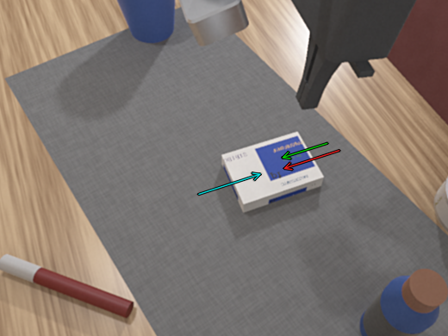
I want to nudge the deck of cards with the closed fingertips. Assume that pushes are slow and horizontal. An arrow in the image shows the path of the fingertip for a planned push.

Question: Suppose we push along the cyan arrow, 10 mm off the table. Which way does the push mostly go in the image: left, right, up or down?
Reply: right

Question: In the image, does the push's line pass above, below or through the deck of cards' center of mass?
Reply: Through it

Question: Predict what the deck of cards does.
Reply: It slides along with almost no turn.
